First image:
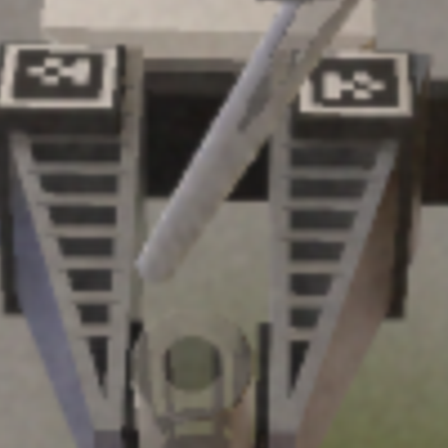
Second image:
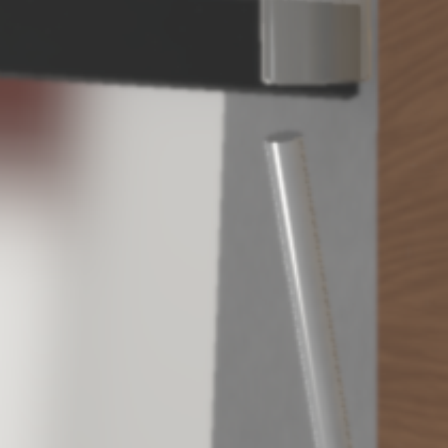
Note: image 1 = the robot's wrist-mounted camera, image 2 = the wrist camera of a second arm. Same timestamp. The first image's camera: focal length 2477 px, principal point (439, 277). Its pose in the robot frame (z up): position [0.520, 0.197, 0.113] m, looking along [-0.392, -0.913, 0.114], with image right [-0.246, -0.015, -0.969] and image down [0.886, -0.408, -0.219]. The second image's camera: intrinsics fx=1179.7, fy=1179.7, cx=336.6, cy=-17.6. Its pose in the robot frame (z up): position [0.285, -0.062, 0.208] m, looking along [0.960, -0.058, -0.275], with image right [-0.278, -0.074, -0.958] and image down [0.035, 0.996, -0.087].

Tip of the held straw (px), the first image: (156, 264)
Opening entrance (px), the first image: (192, 363)
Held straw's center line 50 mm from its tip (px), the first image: (212, 175)
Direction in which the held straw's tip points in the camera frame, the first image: [-0.21, 0.16, 0.97]
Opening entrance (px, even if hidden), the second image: (317, 81)
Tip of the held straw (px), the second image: (283, 136)
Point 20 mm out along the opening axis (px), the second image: (320, 242)
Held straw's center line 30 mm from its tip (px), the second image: (321, 369)
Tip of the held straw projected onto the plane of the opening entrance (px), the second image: (282, 86)
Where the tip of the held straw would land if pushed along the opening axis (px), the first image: (158, 285)
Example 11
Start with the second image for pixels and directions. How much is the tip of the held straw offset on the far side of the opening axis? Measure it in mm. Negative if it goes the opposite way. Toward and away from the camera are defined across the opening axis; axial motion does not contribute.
-9.3
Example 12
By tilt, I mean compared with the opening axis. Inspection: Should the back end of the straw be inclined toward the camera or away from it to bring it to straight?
The back end should be inclined 13° toward the camera.
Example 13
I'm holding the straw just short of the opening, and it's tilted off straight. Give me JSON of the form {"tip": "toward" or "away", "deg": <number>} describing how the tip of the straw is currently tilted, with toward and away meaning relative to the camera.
{"tip": "toward", "deg": 13}
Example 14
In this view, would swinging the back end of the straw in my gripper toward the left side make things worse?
No
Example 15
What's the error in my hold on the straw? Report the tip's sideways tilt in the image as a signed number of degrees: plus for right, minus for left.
-8°
